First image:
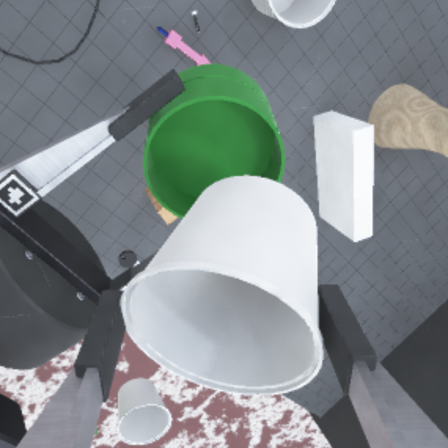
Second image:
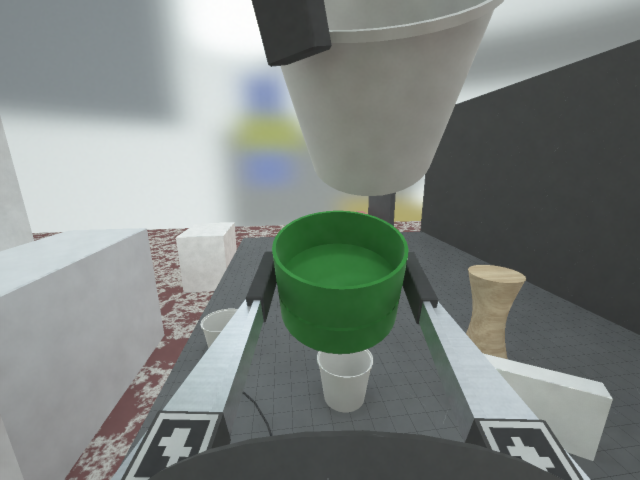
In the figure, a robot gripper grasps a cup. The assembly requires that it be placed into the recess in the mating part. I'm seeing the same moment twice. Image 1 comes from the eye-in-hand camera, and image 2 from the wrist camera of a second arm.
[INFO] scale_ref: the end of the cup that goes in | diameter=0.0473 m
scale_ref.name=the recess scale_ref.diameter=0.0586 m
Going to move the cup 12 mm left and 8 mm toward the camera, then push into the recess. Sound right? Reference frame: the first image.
Not yet. Swing the cup's rear end 19° right and 4° toward the camera, pivoting on its leading end. Then make that move, and push it straight in.
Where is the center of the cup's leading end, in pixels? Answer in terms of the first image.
(253, 228)
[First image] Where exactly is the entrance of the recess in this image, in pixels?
(214, 167)
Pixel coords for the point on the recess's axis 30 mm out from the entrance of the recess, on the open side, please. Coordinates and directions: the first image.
(217, 205)
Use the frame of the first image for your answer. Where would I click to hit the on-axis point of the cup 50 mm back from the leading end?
(218, 333)
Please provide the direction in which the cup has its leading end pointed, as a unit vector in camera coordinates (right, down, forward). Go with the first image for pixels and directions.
[0.28, -0.71, 0.64]
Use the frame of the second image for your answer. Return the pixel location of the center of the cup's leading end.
(370, 155)
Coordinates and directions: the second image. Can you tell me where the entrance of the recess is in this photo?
(339, 242)
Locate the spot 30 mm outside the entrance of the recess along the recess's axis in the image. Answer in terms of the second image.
(340, 181)
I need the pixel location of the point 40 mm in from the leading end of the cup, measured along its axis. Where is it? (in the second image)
(373, 42)
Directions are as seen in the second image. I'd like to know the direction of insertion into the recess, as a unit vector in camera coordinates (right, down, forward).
[0.02, 0.83, 0.56]
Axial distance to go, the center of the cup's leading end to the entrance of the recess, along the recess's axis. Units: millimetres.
38 mm
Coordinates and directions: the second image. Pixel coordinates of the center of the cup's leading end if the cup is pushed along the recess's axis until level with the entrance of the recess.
(364, 233)
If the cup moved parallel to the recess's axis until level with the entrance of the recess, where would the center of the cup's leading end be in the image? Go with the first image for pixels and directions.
(244, 178)
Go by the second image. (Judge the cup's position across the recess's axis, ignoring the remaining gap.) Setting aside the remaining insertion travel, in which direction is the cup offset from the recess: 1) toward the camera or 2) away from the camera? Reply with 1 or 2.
2
